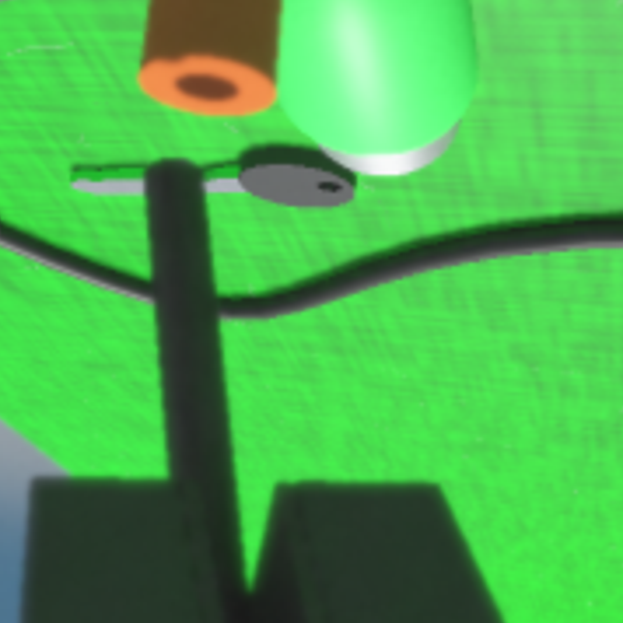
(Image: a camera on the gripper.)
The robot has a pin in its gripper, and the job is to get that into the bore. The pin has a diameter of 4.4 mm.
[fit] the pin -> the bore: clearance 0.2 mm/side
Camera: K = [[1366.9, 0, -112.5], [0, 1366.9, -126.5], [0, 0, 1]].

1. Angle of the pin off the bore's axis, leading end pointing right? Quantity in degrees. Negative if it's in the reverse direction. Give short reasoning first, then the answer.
Leading end at [172, 164]
20 mm back along its center line: [200, 456]
If it were straight, that would be at [139, 449]
The difference has a component of 61.2 px right
At about 15.71 px/mm, that's 61.2 / 15.71 = 3.9 mm
Its rear end leans asin(3.9 / 20) = 11° that way, so its leading end points left
Answer: -11

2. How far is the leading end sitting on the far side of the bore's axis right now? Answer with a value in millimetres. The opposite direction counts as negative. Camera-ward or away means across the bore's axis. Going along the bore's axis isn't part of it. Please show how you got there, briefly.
Leading end at [172, 164], bore at [206, 87]
Gap along the axis ≈ 6.9 mm
Pushed straight in, it lands at [181, 78]
Its miss has a component of 5.6 px closer to the camera
Scale that way ≈ 5.52 px/mm
Offset = 5.6 / 5.52 = 1.0 mm
Answer: -1.0

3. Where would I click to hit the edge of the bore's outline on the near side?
[208, 73]

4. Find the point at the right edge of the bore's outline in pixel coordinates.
[239, 91]

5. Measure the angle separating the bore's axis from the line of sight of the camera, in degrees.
65°

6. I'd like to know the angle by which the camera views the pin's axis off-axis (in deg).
70°

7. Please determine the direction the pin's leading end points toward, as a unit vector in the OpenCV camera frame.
[0.02, -0.85, 0.53]

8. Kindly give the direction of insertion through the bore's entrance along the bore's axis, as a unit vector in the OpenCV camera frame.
[0.21, -0.83, 0.51]

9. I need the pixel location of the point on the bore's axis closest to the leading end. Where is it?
[197, 173]

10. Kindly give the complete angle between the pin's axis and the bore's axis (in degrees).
11°

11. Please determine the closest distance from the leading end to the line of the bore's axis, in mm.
2.1 mm
